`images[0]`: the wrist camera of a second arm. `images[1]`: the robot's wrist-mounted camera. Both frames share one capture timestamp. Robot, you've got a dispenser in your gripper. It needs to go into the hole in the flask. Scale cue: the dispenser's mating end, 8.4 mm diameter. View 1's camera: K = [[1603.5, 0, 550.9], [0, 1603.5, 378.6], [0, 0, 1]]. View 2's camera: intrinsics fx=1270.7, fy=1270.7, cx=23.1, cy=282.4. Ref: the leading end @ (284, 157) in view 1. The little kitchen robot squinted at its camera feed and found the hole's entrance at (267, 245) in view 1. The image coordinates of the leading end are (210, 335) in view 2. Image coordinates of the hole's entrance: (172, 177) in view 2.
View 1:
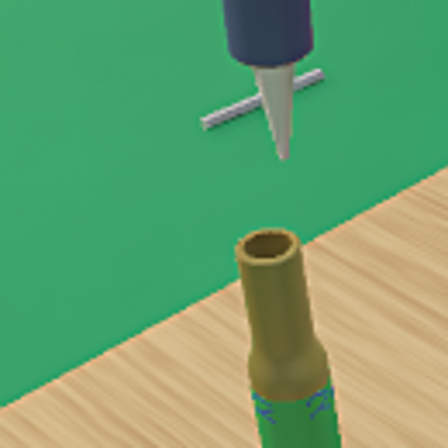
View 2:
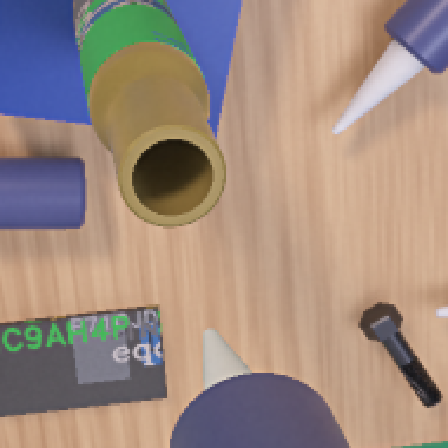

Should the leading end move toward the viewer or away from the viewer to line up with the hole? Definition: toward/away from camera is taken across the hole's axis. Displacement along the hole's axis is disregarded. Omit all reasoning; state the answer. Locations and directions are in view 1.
away

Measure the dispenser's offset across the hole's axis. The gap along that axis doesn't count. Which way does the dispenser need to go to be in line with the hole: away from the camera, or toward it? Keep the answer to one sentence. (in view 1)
It needs to go away from the camera.

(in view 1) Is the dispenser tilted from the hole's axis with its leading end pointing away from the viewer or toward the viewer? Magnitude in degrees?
1° toward

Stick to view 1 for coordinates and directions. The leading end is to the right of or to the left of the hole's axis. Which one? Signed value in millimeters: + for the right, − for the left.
5.7

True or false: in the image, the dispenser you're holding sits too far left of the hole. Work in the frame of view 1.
False

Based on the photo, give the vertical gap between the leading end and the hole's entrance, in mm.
23.3

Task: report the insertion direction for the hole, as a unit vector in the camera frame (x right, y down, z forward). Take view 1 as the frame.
[0.03, 0.78, 0.63]

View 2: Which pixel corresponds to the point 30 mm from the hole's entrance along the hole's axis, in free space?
(206, 281)

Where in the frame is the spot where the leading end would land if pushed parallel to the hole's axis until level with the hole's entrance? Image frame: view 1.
(300, 262)

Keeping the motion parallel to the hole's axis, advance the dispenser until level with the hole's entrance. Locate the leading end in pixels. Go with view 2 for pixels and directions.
(184, 250)

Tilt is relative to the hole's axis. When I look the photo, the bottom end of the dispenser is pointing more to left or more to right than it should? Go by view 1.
left

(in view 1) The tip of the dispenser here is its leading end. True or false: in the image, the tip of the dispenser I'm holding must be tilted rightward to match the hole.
True

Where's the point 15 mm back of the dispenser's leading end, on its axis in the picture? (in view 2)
(238, 407)

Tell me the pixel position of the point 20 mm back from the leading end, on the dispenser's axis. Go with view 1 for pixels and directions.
(272, 58)

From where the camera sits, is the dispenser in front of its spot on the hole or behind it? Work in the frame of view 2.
behind
